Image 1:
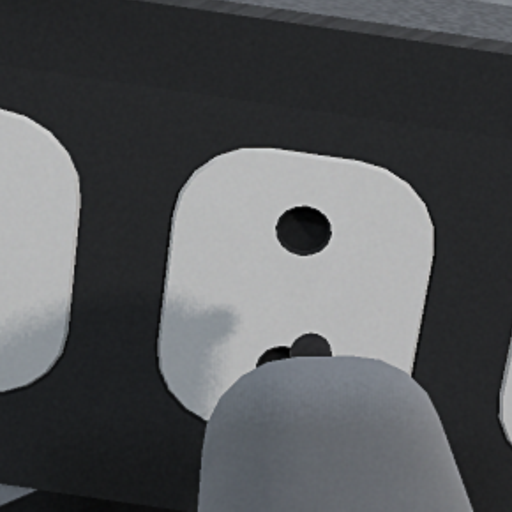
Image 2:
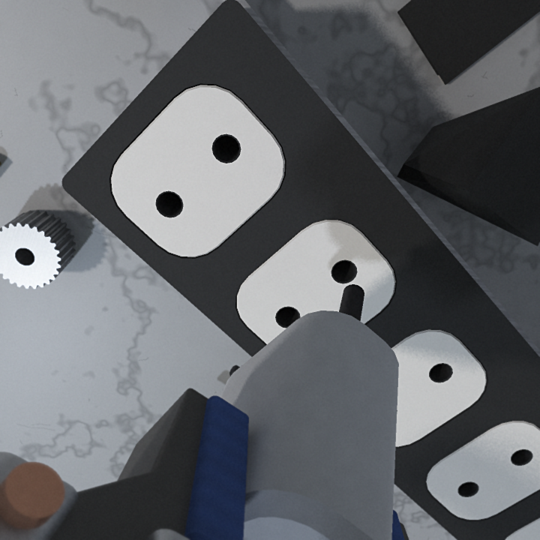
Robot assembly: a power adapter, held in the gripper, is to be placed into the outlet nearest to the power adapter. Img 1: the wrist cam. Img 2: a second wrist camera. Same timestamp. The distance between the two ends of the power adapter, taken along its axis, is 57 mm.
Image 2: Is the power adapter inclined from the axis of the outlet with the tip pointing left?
no
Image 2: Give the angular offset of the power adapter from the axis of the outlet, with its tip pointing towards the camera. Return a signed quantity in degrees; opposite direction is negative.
4.3
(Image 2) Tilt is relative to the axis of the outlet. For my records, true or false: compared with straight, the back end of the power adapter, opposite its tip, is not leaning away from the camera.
False
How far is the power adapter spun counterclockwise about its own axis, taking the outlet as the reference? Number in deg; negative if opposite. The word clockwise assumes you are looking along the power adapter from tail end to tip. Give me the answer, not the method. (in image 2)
7.3
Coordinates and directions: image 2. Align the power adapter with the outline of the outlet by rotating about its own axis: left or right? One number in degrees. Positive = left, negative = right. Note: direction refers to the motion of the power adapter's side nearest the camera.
-7.3
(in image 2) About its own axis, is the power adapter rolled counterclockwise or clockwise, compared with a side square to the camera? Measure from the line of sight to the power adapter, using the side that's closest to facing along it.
clockwise
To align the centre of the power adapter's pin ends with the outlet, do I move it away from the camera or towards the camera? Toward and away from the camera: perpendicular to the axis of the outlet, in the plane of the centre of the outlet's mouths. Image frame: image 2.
away
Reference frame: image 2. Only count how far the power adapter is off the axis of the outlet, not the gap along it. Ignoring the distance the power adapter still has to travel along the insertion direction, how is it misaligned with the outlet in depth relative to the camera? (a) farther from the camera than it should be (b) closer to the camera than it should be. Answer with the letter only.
b
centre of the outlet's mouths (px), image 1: (293, 301)
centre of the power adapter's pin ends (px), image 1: (309, 444)
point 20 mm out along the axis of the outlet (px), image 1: (279, 419)
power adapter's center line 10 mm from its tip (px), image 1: (315, 494)
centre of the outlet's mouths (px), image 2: (315, 295)
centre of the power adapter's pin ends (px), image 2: (323, 316)
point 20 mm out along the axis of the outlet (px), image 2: (323, 336)
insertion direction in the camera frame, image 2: [0.00, -0.41, 0.91]
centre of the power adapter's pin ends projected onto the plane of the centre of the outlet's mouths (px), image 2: (315, 278)
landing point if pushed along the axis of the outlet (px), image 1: (318, 327)
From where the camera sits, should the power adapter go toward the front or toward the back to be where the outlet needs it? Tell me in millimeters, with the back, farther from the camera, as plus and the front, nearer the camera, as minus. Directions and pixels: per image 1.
-3 mm
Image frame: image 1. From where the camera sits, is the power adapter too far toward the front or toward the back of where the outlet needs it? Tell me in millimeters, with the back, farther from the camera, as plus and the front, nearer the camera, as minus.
+3 mm
